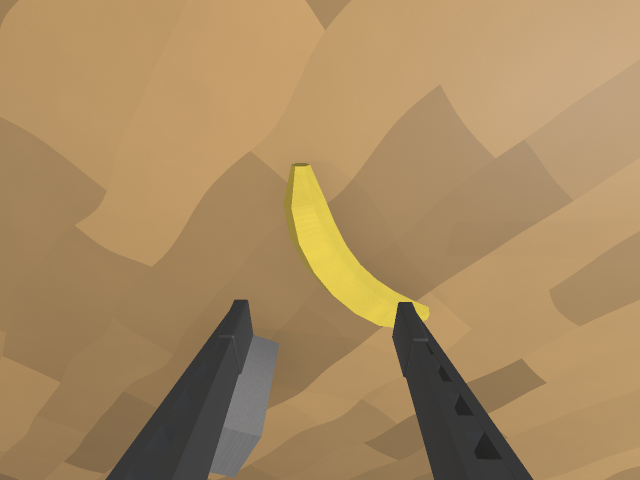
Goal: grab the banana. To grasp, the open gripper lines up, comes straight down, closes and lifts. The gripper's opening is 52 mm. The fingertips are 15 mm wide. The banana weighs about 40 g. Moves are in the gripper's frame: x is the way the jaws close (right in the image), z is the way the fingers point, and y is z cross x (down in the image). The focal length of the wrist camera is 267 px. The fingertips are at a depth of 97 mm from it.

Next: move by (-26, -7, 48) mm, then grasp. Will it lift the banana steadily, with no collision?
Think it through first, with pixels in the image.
Open fingertips: (222, 240) and (323, 241)
Their height above the table: 15 mm
Way in: a finger hits the banana at (332, 262).
Answer: No.

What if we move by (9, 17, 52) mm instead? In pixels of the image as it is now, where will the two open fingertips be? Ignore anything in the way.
(294, 273) and (386, 274)

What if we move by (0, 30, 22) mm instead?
(269, 332) and (376, 334)

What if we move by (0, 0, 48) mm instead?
(274, 251) and (373, 252)

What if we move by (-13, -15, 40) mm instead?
(241, 232) and (351, 233)
